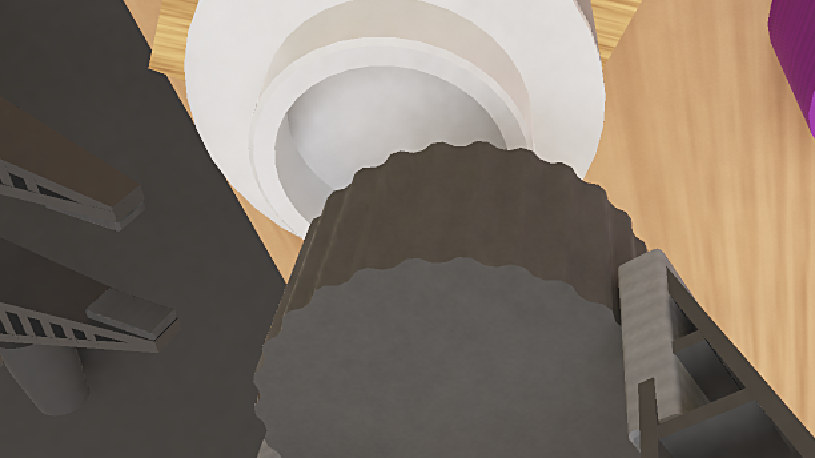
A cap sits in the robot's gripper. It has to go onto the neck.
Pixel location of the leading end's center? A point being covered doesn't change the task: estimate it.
[478, 297]
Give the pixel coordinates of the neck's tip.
[394, 170]
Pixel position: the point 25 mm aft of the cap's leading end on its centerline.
[464, 408]
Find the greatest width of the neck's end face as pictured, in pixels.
278 px
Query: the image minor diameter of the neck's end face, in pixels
221 px
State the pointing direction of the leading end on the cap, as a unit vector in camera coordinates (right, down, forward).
[0.00, -0.65, 0.76]
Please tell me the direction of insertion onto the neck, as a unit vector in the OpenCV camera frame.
[-0.07, -0.71, 0.71]
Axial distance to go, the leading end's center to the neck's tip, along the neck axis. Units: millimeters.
31.8 mm
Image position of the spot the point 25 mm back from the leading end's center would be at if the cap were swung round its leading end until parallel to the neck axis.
[477, 418]
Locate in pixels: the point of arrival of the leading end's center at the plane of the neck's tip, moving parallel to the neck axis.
[479, 179]
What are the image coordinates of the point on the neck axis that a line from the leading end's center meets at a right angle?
[380, 288]
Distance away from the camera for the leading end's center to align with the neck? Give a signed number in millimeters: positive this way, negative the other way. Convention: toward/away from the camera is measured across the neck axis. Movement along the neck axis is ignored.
-0.4
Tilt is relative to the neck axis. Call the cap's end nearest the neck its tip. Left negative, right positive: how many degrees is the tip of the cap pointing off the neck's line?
4°
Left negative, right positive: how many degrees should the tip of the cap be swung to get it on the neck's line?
-4°
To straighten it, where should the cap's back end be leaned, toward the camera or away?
It should be leaned away from the camera.
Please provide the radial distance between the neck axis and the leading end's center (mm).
15.6 mm
